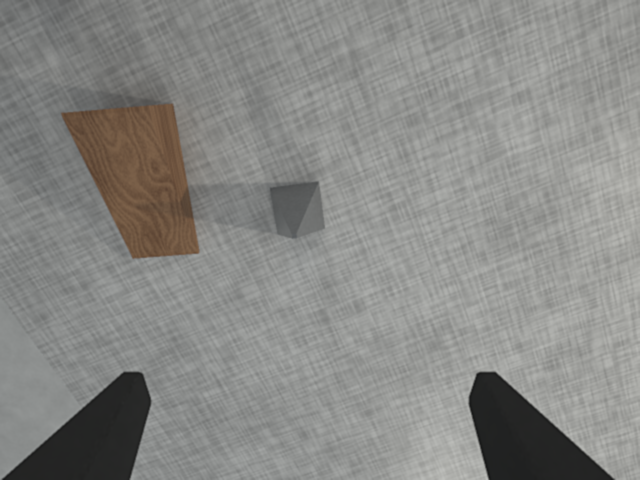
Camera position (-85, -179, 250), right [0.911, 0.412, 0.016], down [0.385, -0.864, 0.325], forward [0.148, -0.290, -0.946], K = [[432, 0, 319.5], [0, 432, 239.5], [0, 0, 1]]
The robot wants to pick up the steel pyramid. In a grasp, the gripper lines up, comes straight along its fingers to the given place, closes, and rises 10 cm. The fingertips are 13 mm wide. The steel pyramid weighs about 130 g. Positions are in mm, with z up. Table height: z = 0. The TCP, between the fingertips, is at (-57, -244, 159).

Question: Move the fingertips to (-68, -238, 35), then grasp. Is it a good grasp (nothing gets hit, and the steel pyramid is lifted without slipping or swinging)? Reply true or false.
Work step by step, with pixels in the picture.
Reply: Open fingertips: (216, 214) and (376, 215)
Their height above the table: 35 mm
Way in: clear.
The fingers overlap it by 18 mm from their tips.
Width at the pads: 11 mm
Once gripped, the pads press on it about 15° from head-on.
Weight: about 130 g
Center of mass: (297, 214)
The pads can hold that.
Answer: true

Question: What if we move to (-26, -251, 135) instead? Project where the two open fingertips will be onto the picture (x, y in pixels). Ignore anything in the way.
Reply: (261, 386) and (516, 385)

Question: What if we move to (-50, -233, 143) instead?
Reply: (203, 330) and (493, 330)

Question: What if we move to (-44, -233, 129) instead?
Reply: (232, 312) and (492, 312)
